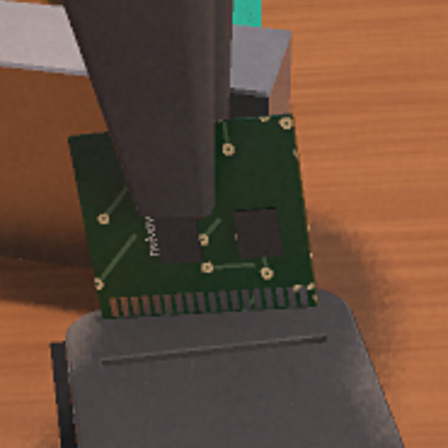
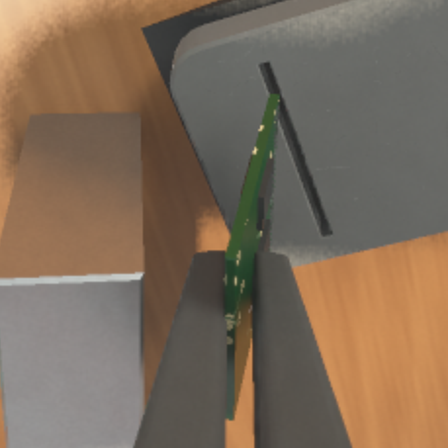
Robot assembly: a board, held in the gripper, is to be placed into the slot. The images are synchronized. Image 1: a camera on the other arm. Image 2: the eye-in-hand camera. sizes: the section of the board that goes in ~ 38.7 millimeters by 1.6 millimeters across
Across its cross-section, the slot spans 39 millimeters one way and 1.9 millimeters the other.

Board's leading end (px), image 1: [208, 311]
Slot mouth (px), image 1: [213, 350]
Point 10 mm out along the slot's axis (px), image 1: [211, 301]
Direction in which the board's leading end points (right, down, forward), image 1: [0.19, 0.90, 0.40]
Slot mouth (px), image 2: [297, 155]
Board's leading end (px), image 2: [270, 178]
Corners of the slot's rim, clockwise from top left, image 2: [258, 65], [268, 62], [332, 236], [322, 238]
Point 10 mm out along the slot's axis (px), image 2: [299, 189]
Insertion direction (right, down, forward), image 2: [0.04, -0.43, 0.90]
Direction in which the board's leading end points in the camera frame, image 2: [0.22, -0.56, 0.80]
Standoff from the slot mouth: 4.6 mm
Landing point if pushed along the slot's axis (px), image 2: [270, 162]
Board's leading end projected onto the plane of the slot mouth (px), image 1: [208, 333]
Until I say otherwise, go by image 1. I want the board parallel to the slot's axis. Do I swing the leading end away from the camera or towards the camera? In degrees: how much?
Away, 12.2°
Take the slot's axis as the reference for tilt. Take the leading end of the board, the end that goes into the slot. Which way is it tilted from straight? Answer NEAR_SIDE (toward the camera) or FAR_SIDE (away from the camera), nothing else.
NEAR_SIDE
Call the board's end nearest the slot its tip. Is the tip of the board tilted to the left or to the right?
The tip is tilted to the right.
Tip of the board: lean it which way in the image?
Left
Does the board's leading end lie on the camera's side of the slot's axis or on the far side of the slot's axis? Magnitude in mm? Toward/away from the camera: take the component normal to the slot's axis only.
Far side, 5.0 mm
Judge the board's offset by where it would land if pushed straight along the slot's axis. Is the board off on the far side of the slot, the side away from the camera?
Yes
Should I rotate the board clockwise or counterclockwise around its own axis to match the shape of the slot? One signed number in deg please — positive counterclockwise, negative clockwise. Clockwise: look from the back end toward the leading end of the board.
20.5
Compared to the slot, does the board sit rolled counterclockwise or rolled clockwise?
Clockwise
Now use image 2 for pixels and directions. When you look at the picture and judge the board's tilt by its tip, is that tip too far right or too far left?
The tip is too far right.
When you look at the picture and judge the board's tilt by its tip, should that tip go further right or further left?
The tip should go further left.
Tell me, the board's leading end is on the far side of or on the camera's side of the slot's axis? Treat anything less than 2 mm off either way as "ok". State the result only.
ok
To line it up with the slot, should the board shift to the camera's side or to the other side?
the camera's side
